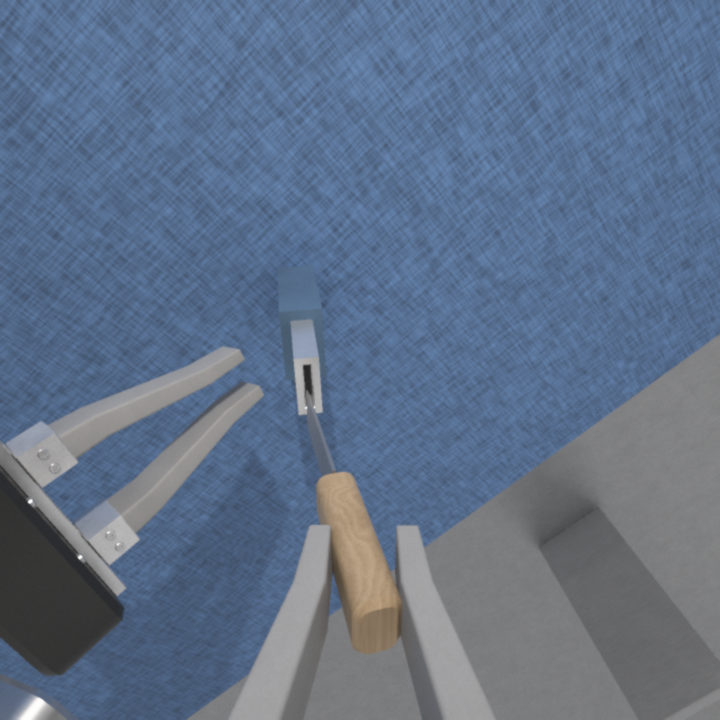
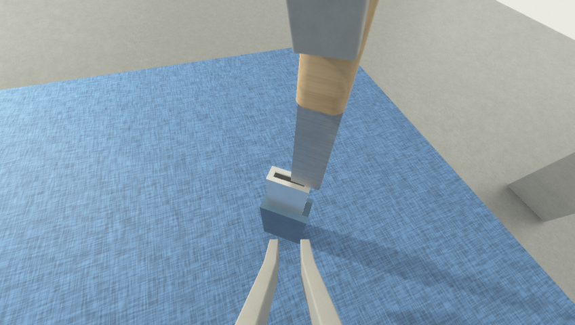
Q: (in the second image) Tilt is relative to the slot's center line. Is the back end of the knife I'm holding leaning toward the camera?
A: No.

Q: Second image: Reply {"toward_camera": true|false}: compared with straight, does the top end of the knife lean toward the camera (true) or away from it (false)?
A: {"toward_camera": false}

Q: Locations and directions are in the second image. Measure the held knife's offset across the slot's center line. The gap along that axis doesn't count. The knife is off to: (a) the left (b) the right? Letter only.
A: b

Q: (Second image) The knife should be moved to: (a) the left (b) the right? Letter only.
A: a

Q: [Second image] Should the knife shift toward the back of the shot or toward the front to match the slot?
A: Toward the back

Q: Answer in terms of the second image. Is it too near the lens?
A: Yes

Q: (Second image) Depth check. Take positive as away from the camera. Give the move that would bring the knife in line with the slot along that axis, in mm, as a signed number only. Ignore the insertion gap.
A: +3
